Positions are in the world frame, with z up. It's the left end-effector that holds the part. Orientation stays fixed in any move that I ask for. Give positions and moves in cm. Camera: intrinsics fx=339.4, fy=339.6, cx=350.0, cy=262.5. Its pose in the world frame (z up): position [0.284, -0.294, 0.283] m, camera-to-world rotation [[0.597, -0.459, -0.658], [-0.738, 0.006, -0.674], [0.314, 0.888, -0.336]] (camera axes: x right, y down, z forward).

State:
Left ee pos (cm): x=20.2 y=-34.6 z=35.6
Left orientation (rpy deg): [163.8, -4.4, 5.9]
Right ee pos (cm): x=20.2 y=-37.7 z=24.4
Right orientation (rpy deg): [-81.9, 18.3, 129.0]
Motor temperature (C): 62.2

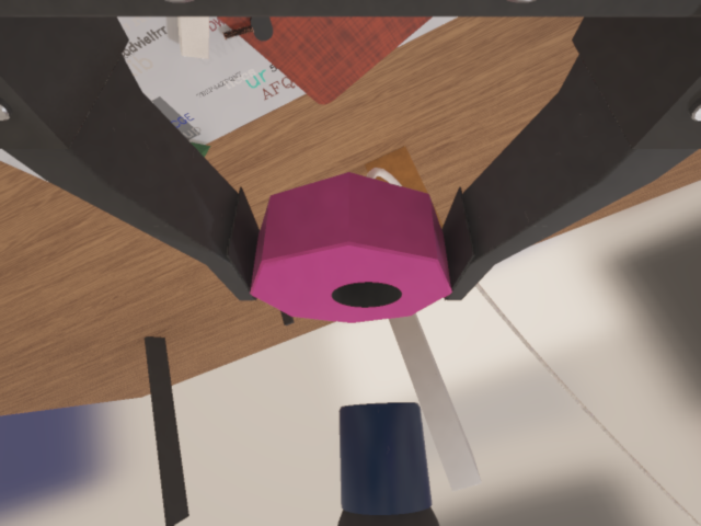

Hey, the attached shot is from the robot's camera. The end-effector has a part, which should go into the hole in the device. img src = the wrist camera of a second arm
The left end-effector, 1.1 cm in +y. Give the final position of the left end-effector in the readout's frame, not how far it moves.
x=20.2 y=-33.5 z=35.6
